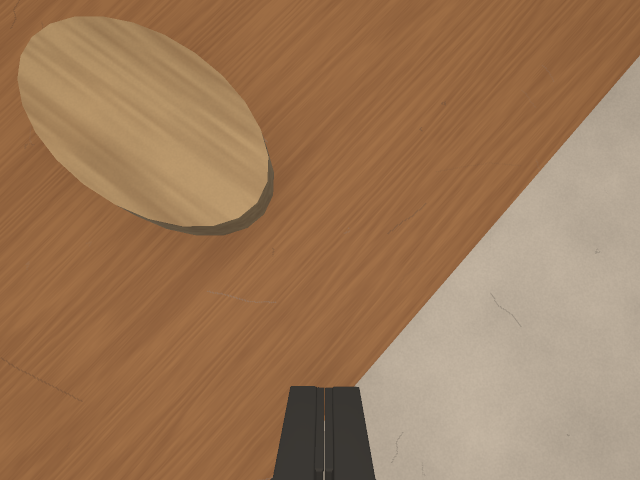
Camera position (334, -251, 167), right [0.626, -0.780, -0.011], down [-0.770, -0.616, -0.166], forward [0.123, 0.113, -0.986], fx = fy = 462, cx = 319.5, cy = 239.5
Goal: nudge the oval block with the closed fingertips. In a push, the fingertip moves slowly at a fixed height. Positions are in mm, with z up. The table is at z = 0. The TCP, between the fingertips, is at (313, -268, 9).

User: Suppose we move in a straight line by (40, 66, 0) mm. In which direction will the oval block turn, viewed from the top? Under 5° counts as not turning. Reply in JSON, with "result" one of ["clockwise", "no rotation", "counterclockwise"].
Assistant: {"result": "counterclockwise"}

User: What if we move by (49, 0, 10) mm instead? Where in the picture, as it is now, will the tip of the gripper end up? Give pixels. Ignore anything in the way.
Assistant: (419, 280)
